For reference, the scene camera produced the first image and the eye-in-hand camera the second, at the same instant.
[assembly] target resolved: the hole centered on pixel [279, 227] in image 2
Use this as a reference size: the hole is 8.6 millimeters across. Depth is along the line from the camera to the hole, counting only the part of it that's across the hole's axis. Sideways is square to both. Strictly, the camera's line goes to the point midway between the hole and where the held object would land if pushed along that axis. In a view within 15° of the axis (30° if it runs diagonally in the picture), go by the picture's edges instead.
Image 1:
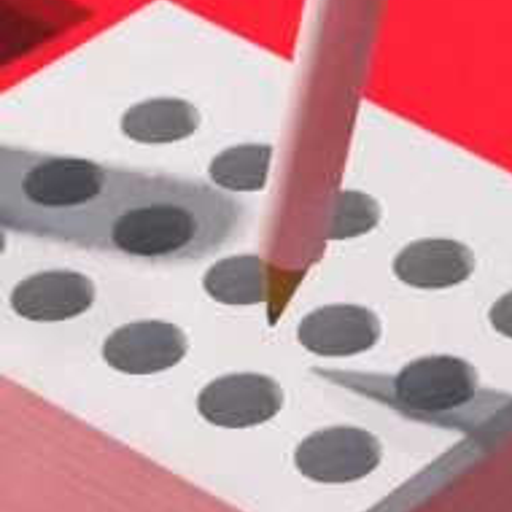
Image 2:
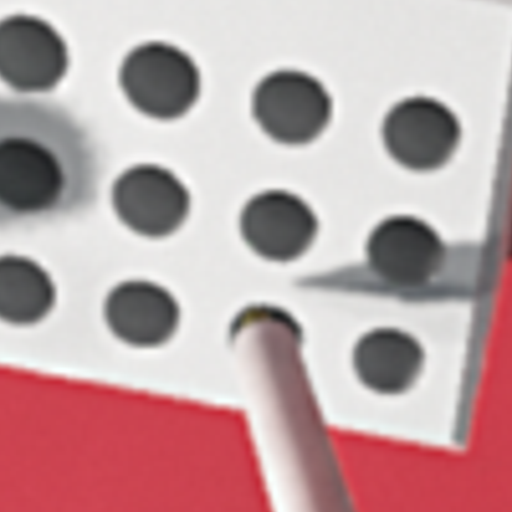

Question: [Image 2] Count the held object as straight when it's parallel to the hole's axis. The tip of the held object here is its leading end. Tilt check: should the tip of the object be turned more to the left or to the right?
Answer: right
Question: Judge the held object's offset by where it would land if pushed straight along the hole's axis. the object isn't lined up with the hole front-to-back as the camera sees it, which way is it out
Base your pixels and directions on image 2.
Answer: back, away from the camera
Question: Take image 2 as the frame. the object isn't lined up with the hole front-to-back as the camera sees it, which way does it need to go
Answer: forward, toward the camera
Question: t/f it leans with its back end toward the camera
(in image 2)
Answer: true
